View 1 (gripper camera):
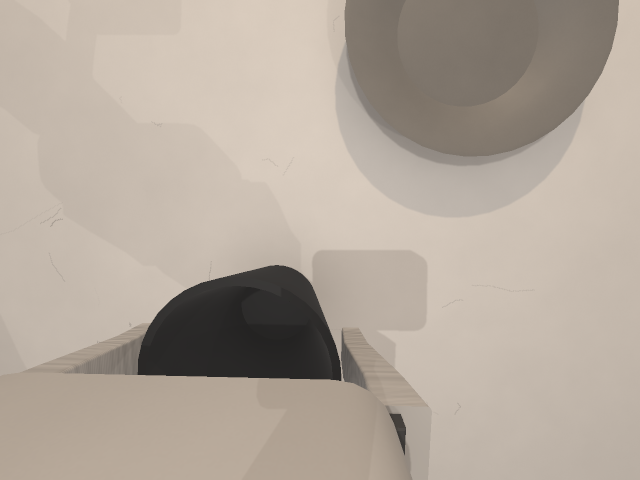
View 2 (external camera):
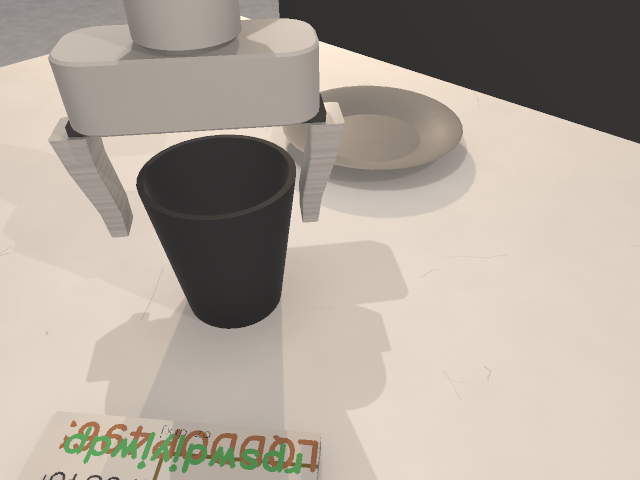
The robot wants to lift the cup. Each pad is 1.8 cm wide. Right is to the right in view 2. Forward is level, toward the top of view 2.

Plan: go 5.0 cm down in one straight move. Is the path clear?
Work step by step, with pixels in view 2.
Path of the gripper's tip: [217, 219] to [227, 283]
Height above the table: 5.9 cm to 0.9 cm
After 3.1 cm, the body of the gripper hits the cup at [143, 185].
Answer: No
